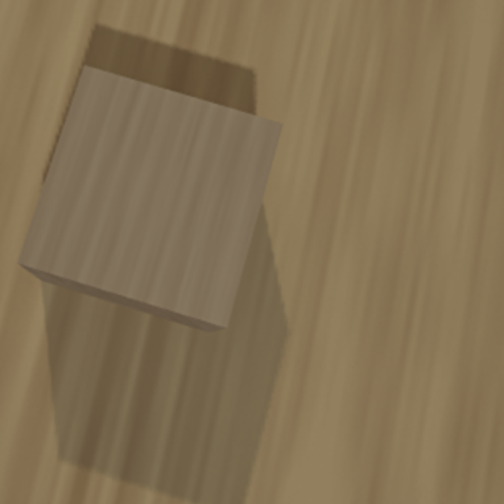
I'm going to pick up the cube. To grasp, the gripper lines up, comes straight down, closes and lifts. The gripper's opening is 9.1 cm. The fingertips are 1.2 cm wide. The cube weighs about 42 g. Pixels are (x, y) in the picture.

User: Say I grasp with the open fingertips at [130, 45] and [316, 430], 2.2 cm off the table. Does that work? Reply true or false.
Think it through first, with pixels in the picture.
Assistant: Way in: clear.
The fingers overlap it by 1.9 cm from their tips.
They meet a corner or a slope.
That's too steep for friction to hold.
Answer: false
